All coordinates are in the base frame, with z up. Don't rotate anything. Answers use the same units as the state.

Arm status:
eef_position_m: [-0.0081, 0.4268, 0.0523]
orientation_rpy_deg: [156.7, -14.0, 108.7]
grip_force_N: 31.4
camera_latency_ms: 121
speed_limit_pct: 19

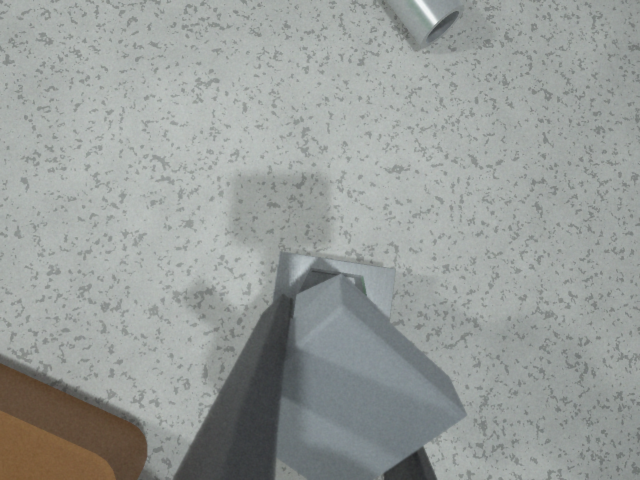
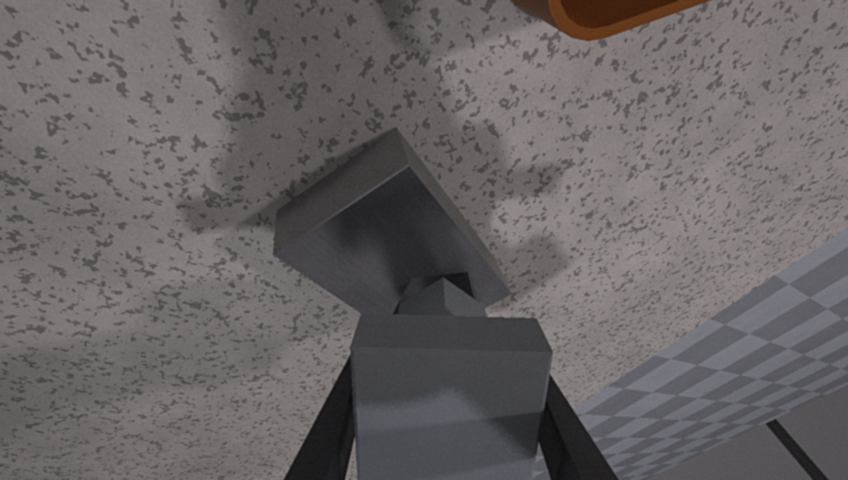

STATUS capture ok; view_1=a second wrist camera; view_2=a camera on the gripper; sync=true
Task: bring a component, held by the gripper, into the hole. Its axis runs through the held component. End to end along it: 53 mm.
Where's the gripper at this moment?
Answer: [-0.0081, 0.4268, 0.0523]
